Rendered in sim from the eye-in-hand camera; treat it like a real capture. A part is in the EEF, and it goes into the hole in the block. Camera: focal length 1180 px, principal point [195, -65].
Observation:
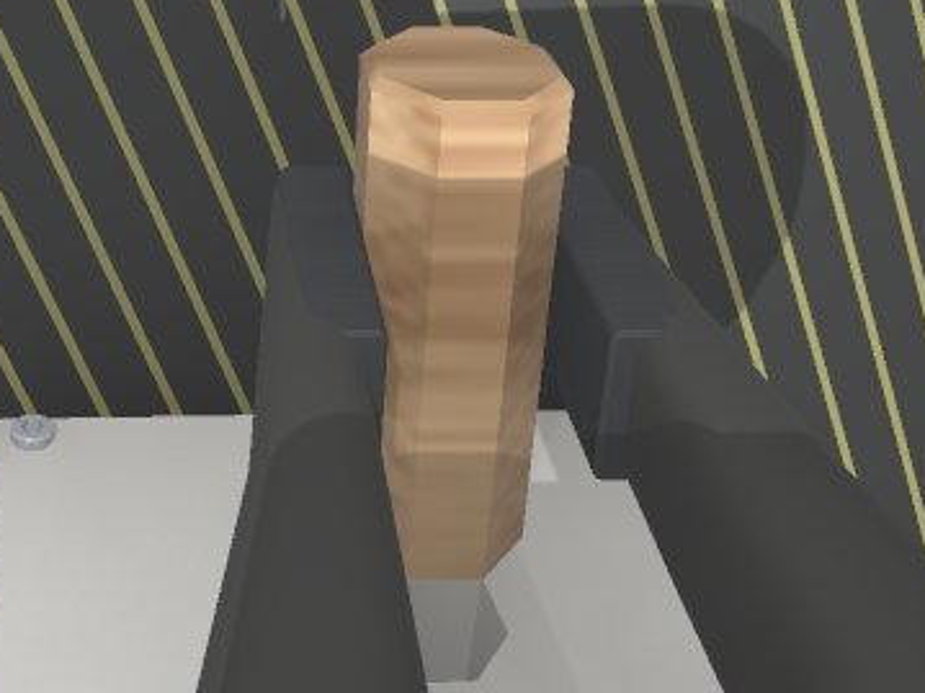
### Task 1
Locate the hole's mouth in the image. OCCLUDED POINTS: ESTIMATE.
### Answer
[411, 608]

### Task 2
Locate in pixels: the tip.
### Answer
[427, 515]

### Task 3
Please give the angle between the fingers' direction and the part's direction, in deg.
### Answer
90.0

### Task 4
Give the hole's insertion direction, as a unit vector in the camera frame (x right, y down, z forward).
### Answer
[-0.07, 0.97, 0.23]

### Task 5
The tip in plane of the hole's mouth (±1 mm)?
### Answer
No

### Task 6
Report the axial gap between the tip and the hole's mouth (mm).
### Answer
9.1

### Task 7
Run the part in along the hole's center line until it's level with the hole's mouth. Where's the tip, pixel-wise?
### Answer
[419, 577]

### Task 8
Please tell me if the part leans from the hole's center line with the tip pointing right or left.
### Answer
Right

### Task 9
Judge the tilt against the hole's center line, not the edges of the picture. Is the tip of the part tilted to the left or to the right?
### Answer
The tip is tilted to the right.

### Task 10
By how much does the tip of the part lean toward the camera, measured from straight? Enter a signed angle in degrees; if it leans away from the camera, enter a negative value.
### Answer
-6.6°

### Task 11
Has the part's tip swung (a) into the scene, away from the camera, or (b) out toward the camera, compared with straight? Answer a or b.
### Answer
a

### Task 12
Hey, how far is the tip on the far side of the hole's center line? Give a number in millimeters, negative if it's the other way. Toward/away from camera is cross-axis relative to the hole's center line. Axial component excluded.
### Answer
5.4

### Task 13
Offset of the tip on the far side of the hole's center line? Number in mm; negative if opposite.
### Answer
5.4

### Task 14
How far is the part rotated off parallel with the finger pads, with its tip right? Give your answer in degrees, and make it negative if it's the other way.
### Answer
0.0
